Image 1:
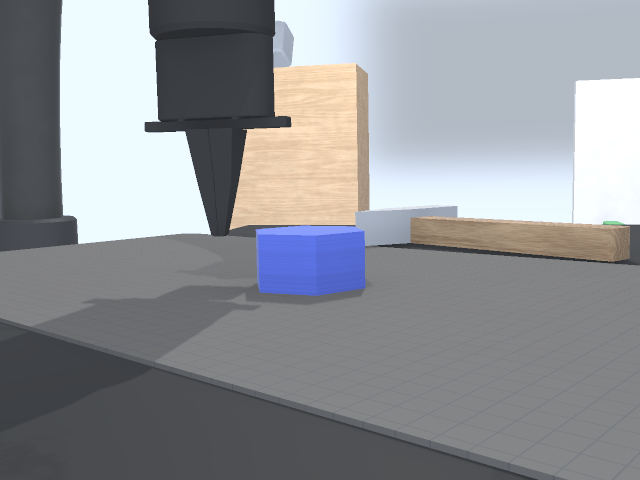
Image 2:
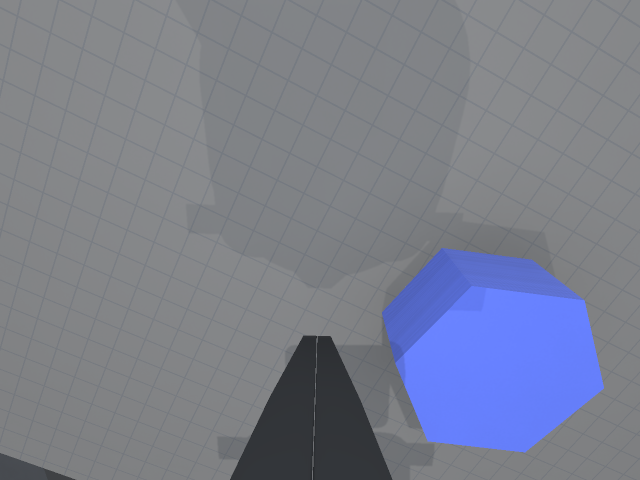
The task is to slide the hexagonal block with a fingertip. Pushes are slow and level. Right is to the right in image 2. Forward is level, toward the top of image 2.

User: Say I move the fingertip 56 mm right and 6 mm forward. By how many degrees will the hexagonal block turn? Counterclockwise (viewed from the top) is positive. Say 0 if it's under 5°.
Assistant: -25

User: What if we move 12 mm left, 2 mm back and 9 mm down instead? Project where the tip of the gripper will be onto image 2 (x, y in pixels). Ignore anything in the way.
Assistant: (282, 332)

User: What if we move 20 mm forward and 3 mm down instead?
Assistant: (316, 281)

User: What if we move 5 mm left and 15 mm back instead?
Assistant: (302, 383)
